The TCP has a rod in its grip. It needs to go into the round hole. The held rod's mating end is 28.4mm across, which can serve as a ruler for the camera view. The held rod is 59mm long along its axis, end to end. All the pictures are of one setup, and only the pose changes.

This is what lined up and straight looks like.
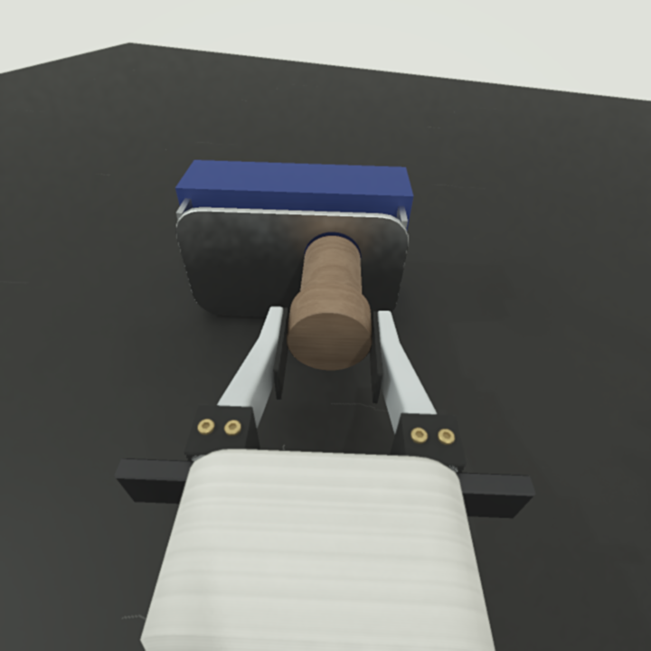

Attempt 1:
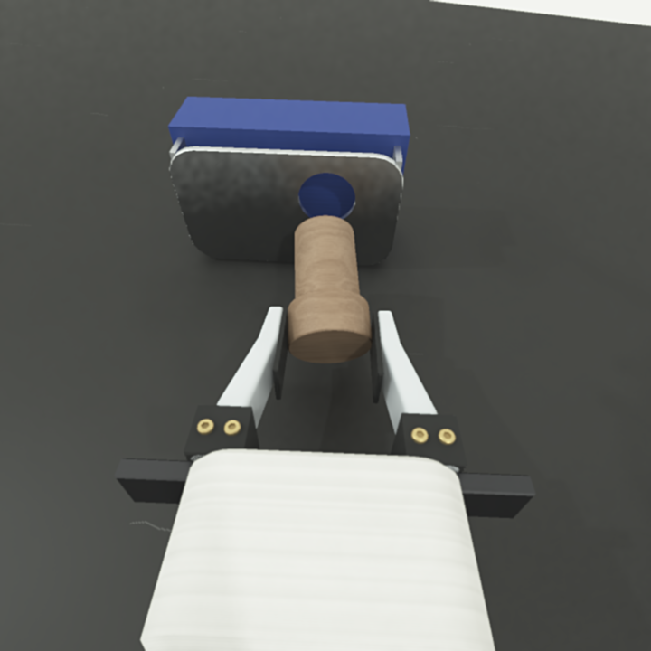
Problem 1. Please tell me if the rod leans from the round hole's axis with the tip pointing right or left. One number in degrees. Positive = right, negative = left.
-7

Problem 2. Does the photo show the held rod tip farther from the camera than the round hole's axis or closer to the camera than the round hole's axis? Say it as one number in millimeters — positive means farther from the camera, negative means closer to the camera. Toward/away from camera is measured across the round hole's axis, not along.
3

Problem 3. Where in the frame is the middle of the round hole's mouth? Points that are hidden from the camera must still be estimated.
[326, 199]

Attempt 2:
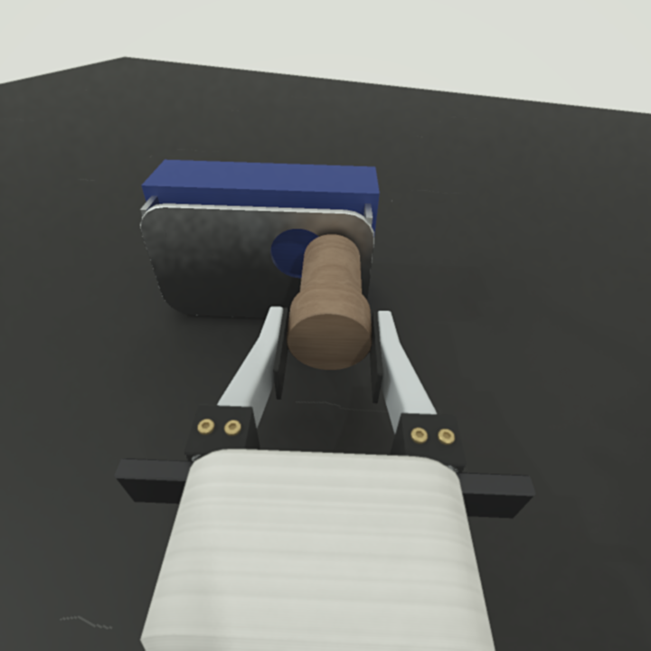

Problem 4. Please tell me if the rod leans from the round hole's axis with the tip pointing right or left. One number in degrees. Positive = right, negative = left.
0

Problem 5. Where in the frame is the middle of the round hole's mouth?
[299, 254]

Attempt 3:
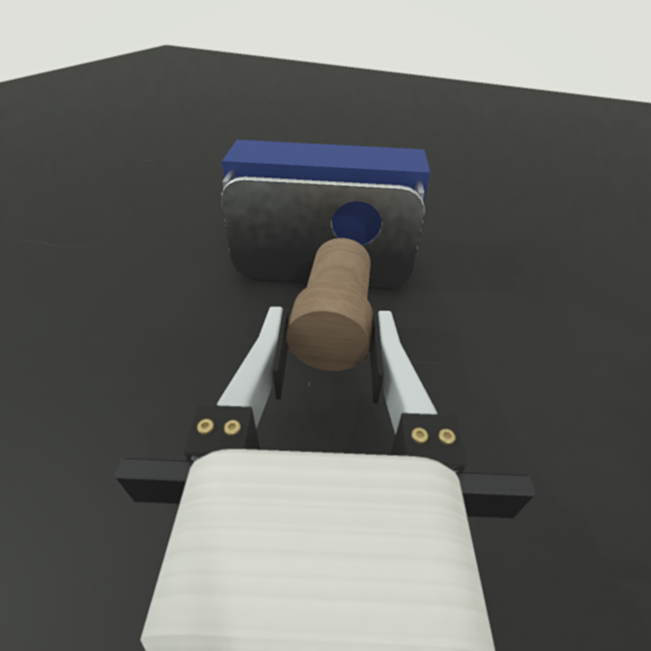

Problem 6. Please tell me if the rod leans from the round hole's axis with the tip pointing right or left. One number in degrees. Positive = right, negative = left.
3

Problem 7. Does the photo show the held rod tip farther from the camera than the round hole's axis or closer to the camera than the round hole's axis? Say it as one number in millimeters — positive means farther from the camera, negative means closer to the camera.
0

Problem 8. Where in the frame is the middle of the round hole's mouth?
[356, 224]

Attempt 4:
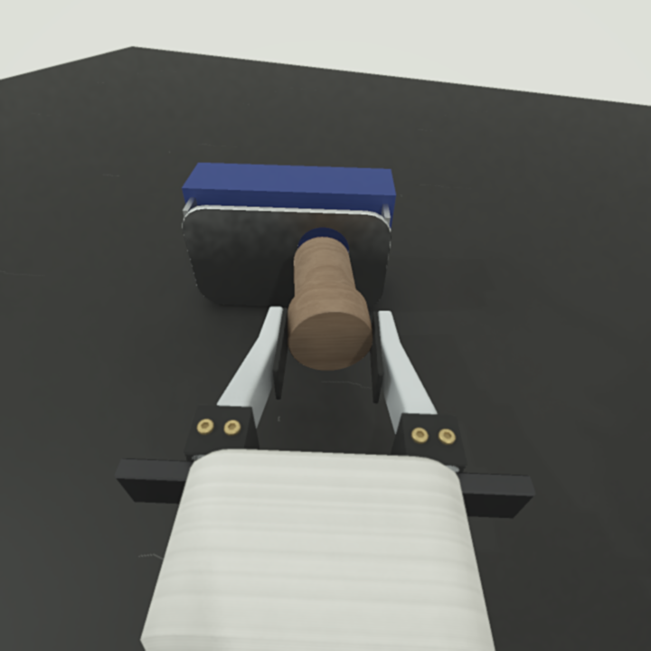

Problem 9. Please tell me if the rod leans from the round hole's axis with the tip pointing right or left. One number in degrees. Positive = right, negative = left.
-6

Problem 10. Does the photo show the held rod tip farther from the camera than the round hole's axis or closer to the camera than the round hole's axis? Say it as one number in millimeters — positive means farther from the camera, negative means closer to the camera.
-9

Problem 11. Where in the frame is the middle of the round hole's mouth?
[323, 250]

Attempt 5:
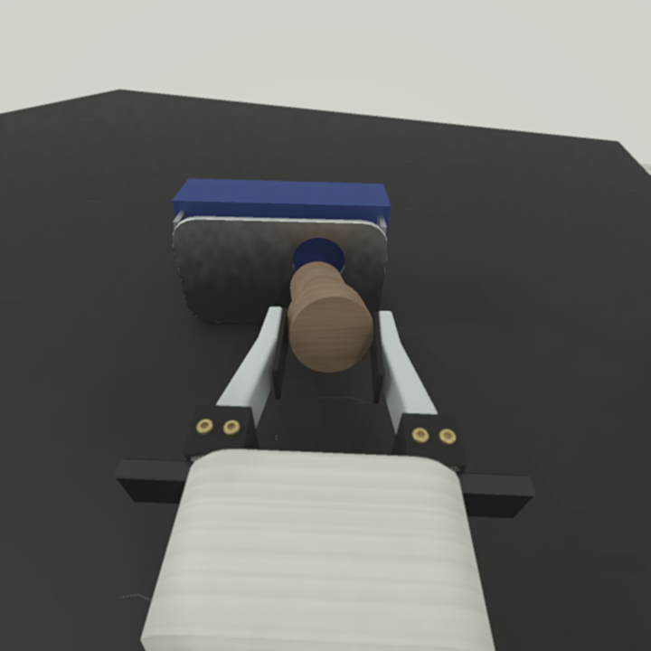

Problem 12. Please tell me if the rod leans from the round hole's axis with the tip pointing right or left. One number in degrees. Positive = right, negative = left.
-6

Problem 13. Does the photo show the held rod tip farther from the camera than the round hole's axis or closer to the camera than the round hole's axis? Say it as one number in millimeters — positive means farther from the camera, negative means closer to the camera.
6

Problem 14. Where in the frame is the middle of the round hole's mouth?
[318, 261]

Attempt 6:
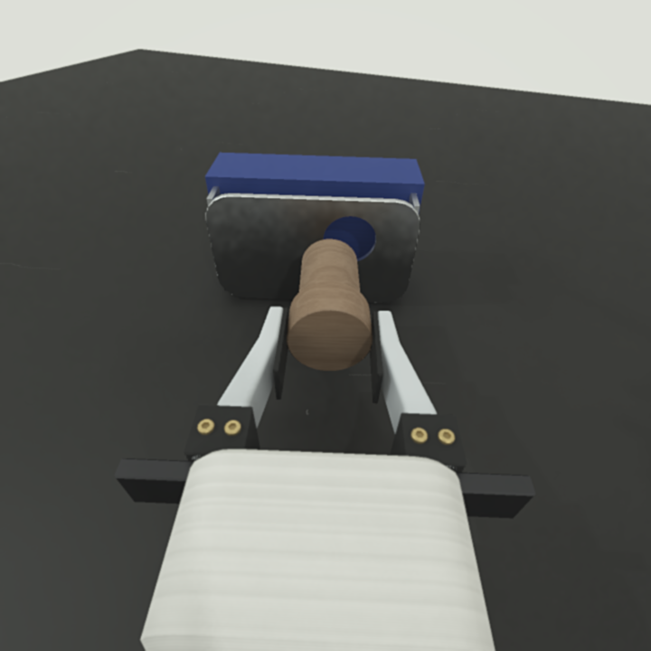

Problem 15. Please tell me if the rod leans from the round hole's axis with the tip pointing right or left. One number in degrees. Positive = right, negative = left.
-2

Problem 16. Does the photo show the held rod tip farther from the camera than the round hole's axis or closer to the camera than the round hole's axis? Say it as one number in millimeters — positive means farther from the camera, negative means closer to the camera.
-1

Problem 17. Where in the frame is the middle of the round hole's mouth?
[349, 240]

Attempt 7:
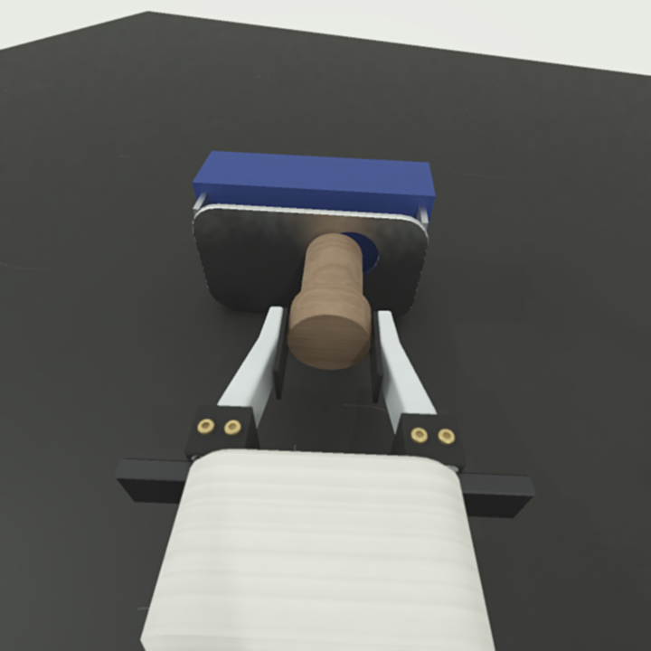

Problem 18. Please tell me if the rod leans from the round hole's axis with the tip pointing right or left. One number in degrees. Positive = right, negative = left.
-2

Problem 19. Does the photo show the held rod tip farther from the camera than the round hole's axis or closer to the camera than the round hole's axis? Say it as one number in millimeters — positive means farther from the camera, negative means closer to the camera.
1

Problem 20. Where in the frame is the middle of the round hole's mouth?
[349, 256]
